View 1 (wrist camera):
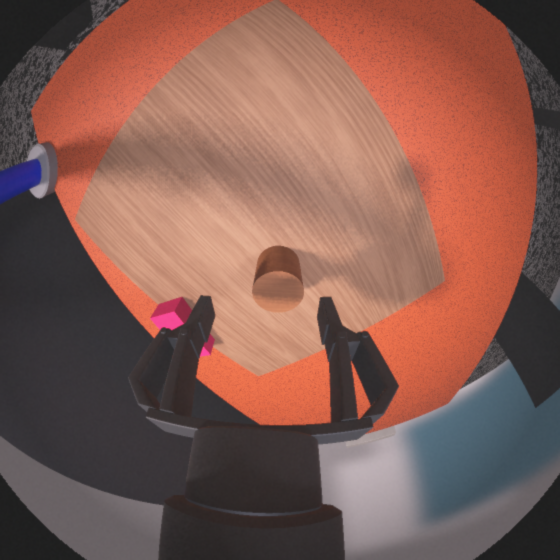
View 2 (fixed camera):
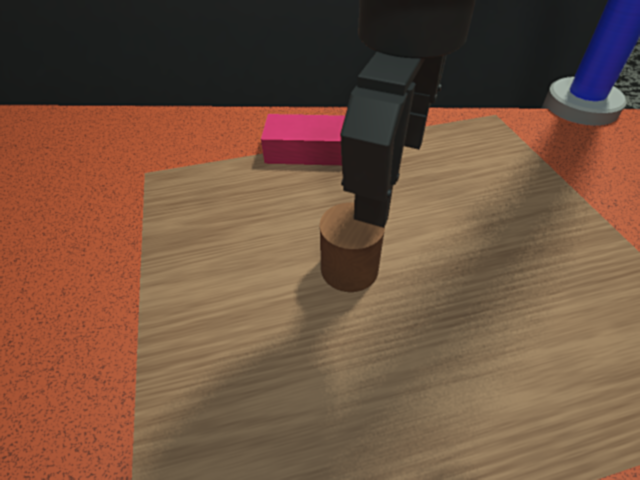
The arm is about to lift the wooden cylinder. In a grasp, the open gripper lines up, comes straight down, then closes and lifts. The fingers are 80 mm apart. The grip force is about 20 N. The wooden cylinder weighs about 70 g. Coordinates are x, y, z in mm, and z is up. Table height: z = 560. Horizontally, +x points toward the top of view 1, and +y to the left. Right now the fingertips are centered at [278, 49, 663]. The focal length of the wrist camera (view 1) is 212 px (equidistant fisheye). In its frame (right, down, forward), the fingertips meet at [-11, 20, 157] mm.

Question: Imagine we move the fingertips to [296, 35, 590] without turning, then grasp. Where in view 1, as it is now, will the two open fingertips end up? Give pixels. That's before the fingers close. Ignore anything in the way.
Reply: [242, 243] and [322, 244]

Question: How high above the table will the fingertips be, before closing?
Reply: 30 mm

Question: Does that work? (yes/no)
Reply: no

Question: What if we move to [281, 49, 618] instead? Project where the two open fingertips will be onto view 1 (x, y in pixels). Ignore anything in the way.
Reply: [224, 271] and [311, 271]

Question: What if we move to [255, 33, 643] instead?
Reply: [240, 311] and [329, 311]
